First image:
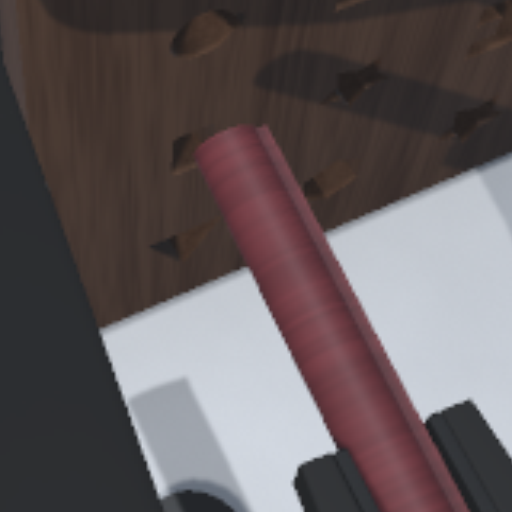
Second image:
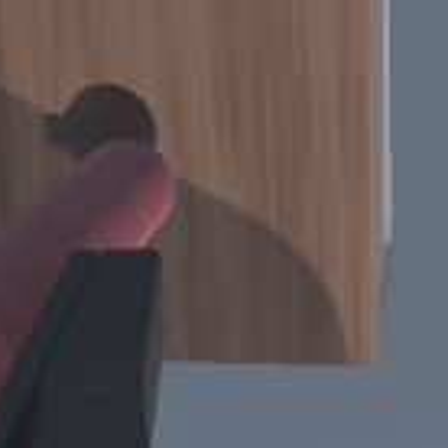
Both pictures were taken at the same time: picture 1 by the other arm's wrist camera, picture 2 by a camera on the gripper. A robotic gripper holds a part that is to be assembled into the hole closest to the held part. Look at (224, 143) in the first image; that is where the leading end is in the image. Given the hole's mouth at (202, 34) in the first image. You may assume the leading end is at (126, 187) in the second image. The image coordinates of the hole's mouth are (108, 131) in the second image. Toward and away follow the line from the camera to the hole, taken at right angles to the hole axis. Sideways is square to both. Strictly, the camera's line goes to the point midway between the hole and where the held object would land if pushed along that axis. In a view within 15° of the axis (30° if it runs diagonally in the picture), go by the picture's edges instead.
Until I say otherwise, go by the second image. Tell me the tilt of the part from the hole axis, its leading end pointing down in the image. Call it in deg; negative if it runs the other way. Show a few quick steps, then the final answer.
Leading end at (126, 187)
50 mm back along its center line: (21, 296)
If it were straight, that would be at (5, 364)
The difference has a component of 67.0 px up in the image
At about 10.32 px/mm, that's 67.0 / 10.32 = 6.5 mm
Its rear end leans asin(6.5 / 50) = 7° that way, so its leading end points down in the image
=> 7
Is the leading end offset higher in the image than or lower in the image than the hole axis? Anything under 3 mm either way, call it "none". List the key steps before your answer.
Leading end at (126, 187), hole at (108, 131)
Gap along the axis ≈ 21.5 mm
Pushed straight in, it lands at (163, 134)
Its miss has a component of 1.7 px down in the image
Scale that way ≈ 7.48 px/mm
Offset = 1.7 / 7.48 = 0.2 mm
=> none
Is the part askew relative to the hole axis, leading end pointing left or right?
Left
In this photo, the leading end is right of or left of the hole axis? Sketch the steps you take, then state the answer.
Leading end at (126, 187), hole at (108, 131)
Gap along the axis ≈ 21.5 mm
Pushed straight in, it lands at (163, 134)
Its miss has a component of 54.5 px right
Scale that way ≈ 7.62 px/mm
Offset = 54.5 / 7.62 = 7.2 mm
=> Right
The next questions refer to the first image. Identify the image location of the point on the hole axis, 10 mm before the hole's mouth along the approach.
(229, 77)
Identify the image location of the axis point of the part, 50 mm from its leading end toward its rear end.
(367, 424)
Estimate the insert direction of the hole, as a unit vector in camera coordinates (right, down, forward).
[-0.40, -0.74, 0.55]
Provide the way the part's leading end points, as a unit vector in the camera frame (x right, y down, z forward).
[-0.37, -0.82, 0.44]
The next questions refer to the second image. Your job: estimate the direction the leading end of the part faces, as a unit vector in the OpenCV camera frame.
[0.03, -0.29, 0.96]
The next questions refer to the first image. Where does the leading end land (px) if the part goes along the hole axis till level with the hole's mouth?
(166, 48)
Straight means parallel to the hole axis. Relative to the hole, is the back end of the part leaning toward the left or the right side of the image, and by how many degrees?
Toward the left side, 5 degrees
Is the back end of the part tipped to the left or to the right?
left
